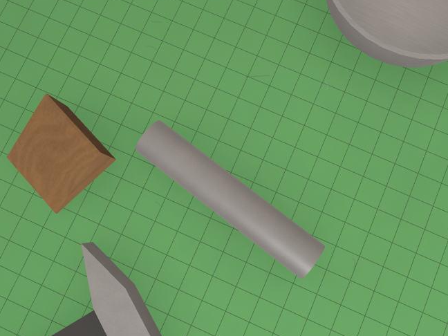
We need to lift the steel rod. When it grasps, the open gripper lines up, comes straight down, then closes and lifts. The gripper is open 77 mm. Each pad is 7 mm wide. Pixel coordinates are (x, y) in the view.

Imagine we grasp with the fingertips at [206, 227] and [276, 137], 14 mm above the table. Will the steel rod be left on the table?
No.
